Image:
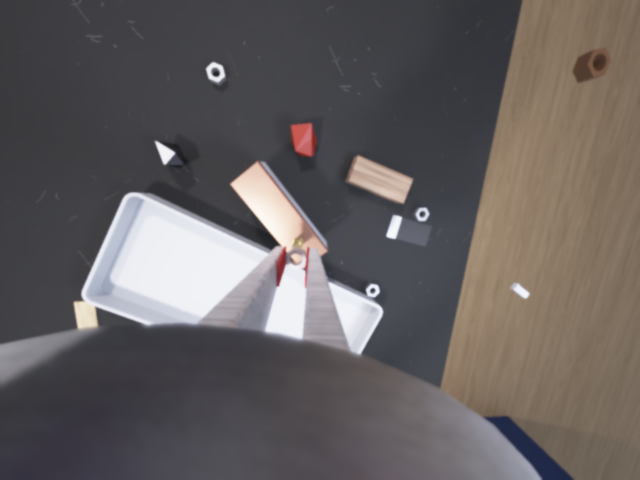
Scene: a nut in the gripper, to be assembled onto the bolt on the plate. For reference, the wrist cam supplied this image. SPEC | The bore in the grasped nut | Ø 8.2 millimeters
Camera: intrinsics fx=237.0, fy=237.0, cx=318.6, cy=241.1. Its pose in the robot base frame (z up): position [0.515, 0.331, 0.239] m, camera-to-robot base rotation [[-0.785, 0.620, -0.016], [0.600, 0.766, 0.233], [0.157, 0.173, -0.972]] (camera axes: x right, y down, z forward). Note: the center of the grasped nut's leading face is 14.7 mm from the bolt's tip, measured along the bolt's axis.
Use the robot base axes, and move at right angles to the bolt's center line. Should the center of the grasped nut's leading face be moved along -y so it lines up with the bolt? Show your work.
Move right ≈ -1.2 mm, along [-0.63, 0.77, 0.11]
Move farther from the camera ≈ -0.8 mm, along [0.76, 0.64, -0.13]
y: -1.2 × 0.77 + -0.8 × 0.64 = -1.4 mm
Final answer: yes
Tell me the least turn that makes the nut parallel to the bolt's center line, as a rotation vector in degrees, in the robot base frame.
[0, 0, 0]
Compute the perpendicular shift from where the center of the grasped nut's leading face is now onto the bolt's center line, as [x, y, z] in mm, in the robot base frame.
[0.2, -1.4, 0.0]
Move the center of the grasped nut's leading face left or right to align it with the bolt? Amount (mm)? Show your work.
Leading end at (296, 256), bolt at (296, 248)
Gap along the axis ≈ 14.7 mm
Pushed straight on, it lands at (298, 249)
Its miss has a component of 1.7 px right
Scale that way ≈ 1.37 px/mm
Offset = 1.7 / 1.37 = 1.2 mm
Final answer: left, 1.2 mm
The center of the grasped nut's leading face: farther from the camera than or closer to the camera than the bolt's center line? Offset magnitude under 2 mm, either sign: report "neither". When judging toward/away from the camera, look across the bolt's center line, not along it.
neither
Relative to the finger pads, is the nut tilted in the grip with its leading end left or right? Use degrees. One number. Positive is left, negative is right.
0
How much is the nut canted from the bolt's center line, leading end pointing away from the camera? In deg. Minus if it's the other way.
0
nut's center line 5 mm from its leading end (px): (296, 259)
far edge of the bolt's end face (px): (295, 253)
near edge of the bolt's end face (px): (297, 243)
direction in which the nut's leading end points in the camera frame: [-0.02, -0.28, 0.96]
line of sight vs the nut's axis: 20°
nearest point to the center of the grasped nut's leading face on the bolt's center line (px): (295, 255)
